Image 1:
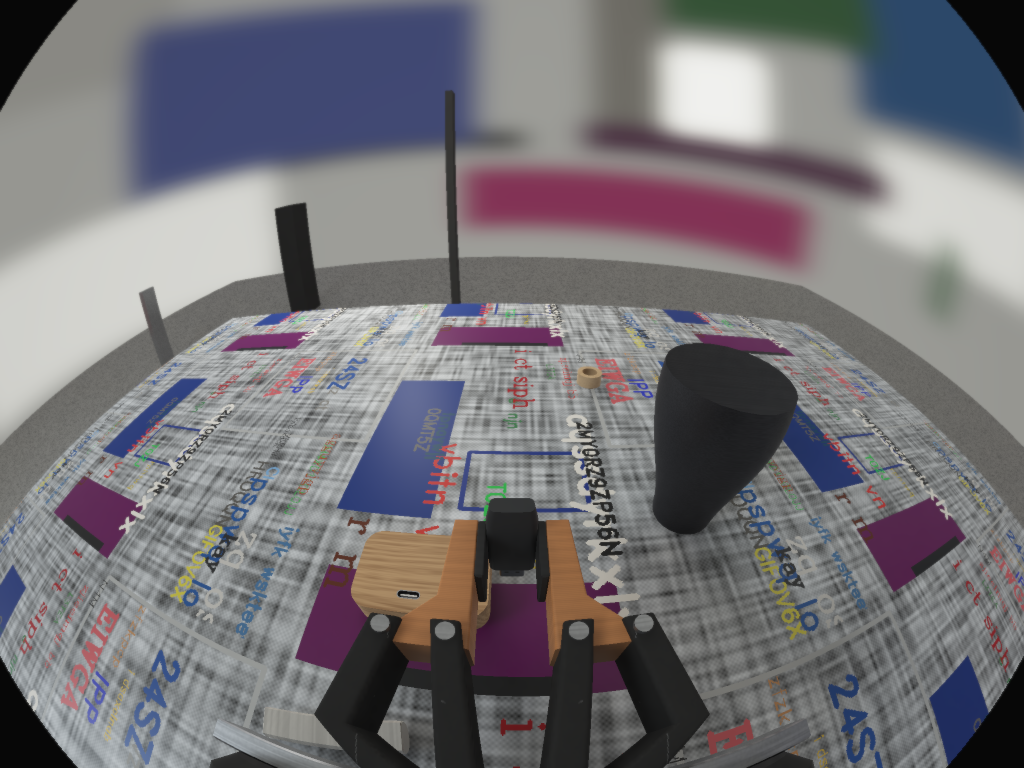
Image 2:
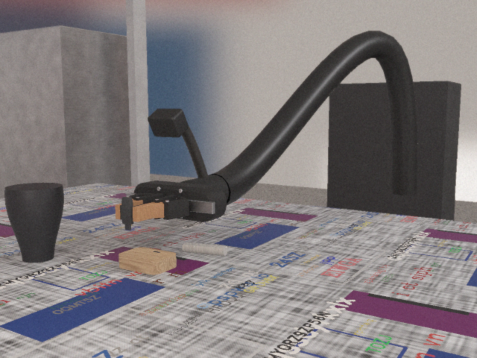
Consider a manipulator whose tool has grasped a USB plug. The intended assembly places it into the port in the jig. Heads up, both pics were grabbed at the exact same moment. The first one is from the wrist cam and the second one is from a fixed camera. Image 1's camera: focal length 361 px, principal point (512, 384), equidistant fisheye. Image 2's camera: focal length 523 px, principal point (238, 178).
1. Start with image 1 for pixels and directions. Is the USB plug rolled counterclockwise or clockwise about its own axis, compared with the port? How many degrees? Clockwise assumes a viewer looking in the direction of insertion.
0°
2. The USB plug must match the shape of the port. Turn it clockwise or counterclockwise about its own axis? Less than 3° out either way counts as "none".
none
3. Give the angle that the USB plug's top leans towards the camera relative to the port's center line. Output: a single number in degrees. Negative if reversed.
0
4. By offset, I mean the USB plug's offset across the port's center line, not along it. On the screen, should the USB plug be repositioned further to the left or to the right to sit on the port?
It should be repositioned further to the left.
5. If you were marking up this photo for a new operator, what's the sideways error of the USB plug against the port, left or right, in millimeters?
Right, 38.1 mm
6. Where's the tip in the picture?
(512, 573)
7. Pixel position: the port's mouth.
(408, 594)
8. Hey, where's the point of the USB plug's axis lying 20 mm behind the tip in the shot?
(512, 541)
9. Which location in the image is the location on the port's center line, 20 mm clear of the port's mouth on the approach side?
(396, 569)
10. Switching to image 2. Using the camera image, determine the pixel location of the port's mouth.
(156, 251)
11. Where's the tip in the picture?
(128, 229)
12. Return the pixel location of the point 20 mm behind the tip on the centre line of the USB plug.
(127, 212)
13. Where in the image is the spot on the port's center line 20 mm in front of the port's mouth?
(156, 233)
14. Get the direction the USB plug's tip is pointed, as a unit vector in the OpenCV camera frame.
[0.00, 0.99, 0.14]
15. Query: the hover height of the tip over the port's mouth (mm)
19.7
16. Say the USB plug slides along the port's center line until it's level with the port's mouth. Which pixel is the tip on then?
(128, 247)
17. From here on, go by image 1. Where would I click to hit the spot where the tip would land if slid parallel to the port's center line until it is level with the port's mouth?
(512, 598)
